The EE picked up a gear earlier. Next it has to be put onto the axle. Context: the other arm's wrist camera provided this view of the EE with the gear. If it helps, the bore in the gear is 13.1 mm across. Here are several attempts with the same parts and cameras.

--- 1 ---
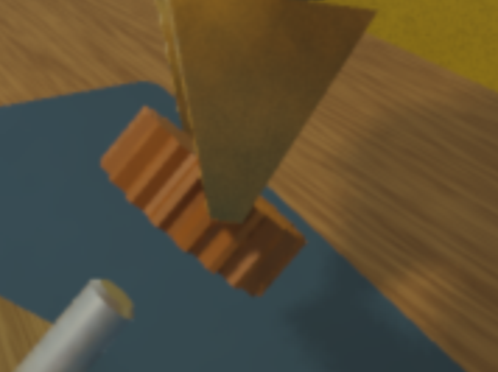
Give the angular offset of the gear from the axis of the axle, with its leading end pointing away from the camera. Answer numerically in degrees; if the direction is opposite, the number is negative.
-2
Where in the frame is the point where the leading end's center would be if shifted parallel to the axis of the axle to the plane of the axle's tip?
(116, 300)
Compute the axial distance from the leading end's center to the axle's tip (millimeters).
22.3 mm

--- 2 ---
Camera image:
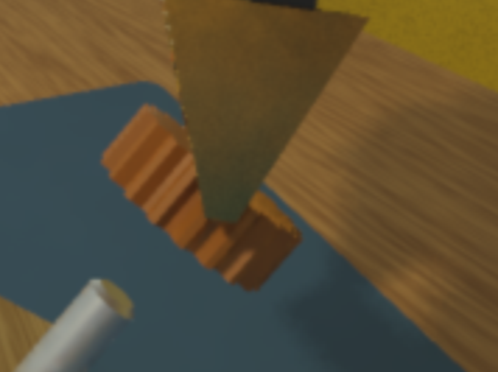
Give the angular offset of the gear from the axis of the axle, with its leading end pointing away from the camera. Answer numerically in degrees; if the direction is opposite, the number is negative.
0
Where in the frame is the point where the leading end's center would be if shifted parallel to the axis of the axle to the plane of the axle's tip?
(116, 293)
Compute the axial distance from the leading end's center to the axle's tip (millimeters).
22.3 mm

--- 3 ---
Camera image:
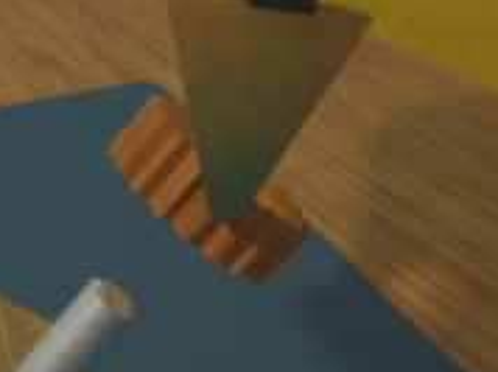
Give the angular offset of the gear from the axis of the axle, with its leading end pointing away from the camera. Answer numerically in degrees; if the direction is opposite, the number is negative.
+3
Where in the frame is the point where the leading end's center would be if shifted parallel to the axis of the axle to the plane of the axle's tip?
(117, 293)
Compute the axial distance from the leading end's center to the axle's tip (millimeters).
25.1 mm

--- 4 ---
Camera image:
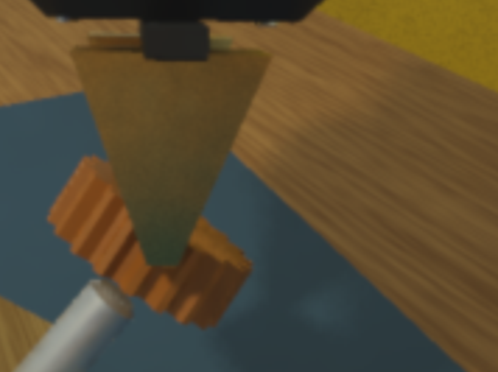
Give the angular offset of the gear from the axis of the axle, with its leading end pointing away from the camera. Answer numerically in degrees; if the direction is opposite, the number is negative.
0
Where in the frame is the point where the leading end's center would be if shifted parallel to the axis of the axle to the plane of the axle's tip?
(113, 288)
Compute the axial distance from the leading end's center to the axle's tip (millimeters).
6.7 mm

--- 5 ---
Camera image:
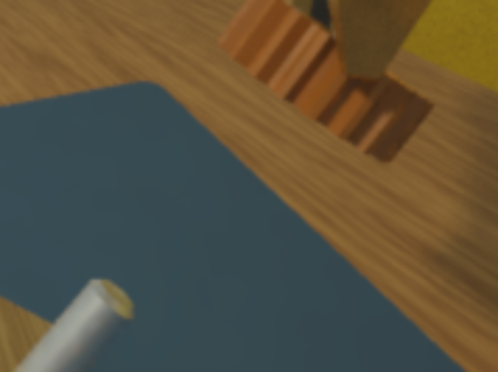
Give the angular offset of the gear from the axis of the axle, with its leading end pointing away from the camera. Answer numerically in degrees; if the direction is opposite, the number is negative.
+5
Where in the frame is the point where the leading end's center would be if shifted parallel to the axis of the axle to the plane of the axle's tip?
(127, 302)
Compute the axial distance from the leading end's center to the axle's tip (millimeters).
60.8 mm

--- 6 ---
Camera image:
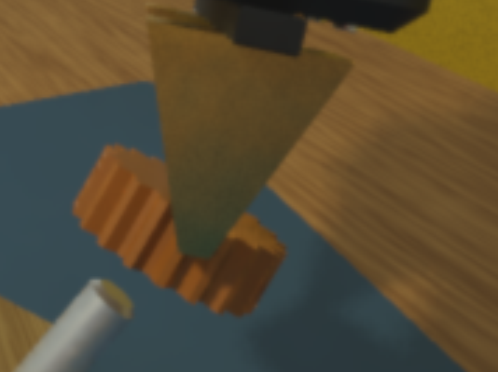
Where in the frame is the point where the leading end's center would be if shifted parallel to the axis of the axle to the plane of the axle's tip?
(121, 303)
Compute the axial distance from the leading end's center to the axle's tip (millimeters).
14.3 mm

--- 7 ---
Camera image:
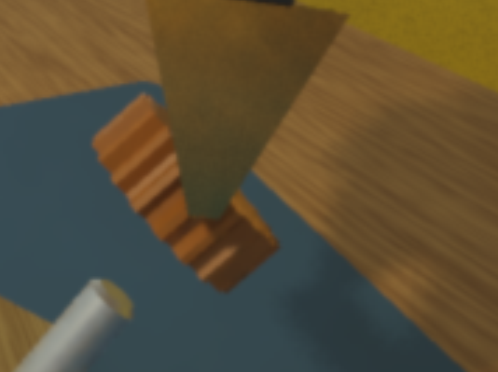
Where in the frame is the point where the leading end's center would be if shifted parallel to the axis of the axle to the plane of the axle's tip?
(102, 281)
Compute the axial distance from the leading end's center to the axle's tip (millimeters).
20.8 mm

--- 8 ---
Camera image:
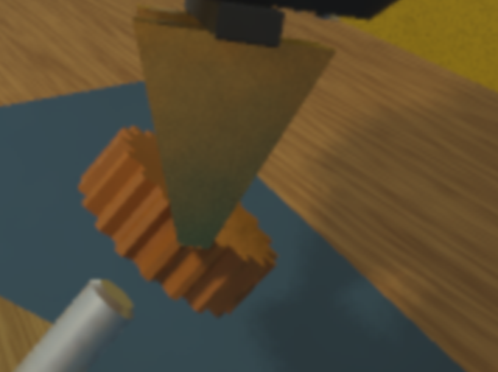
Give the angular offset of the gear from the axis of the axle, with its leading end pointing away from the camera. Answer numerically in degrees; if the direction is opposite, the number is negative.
+7
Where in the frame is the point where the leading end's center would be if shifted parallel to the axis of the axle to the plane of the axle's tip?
(116, 288)
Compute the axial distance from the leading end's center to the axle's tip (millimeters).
14.6 mm
